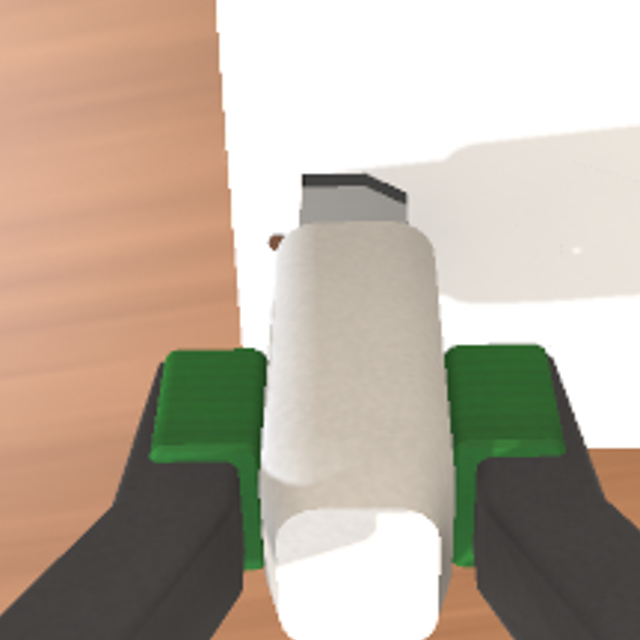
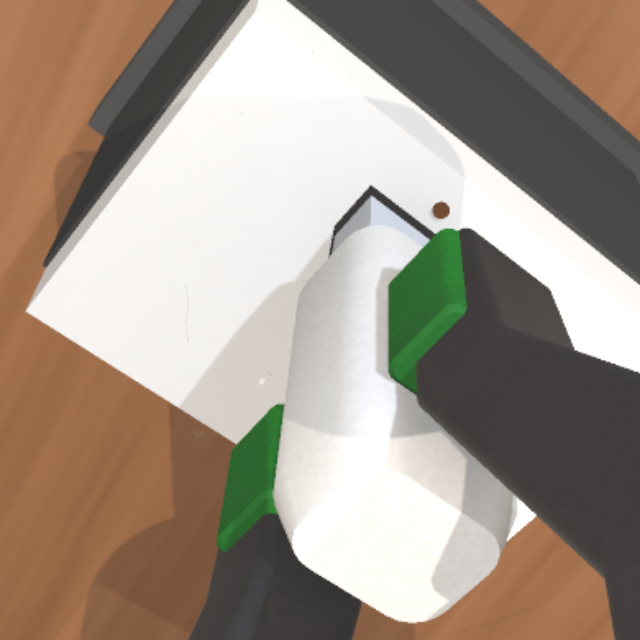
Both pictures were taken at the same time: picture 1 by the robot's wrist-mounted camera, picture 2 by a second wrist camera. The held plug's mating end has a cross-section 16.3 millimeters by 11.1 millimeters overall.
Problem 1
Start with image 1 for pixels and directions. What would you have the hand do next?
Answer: It's lined up and straight, so guide it straight in.
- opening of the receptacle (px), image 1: [355, 240]
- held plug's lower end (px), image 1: [355, 250]
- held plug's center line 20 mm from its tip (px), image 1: [356, 360]
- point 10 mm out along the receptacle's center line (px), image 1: [356, 290]
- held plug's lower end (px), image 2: [395, 268]
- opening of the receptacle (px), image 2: [394, 259]
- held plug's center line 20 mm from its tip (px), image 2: [395, 358]
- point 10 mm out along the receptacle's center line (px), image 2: [394, 301]
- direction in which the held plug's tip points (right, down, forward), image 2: [0.00, -0.56, 0.83]
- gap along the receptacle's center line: 2.2 mm
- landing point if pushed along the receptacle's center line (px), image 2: [394, 259]
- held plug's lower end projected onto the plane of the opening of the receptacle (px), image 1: [355, 240]
